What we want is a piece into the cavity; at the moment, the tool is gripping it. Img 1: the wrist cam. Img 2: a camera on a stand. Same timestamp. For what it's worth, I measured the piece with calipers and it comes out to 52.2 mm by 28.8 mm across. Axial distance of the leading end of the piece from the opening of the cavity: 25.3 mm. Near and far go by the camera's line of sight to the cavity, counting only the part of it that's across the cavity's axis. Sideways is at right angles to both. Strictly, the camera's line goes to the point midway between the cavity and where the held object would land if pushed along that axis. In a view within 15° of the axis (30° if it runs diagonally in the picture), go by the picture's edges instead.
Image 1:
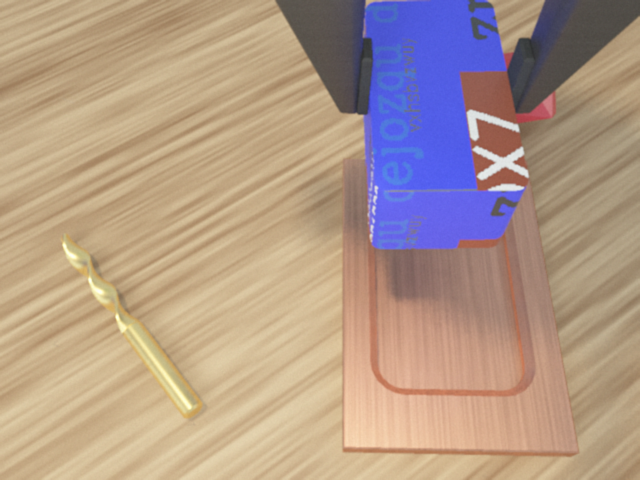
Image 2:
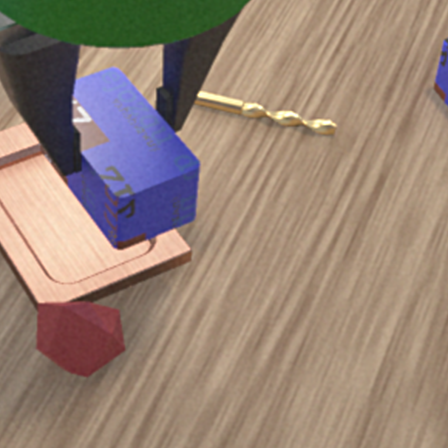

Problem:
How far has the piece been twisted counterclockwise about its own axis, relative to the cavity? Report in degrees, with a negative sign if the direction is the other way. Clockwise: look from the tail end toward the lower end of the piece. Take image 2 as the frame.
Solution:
1
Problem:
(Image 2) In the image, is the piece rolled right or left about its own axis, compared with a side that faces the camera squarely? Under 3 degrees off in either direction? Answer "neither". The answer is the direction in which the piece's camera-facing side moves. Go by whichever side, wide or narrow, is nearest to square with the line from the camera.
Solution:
right
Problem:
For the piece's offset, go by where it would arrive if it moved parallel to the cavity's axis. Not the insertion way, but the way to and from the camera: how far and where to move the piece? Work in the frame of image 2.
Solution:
14 mm farther from the camera
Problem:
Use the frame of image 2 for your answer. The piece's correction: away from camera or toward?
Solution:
Away from the camera.
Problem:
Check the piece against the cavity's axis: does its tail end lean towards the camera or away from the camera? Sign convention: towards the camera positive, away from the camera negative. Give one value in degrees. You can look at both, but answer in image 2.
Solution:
0
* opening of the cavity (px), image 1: (444, 274)
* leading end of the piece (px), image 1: (425, 152)
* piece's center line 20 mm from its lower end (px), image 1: (437, 94)
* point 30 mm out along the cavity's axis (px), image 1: (469, 214)
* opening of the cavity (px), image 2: (67, 205)
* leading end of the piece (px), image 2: (115, 181)
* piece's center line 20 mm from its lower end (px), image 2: (116, 134)
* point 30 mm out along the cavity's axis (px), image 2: (64, 139)
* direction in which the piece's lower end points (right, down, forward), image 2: [-0.02, 0.76, 0.65]
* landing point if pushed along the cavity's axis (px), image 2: (115, 236)
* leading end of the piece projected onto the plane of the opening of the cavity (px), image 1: (411, 208)
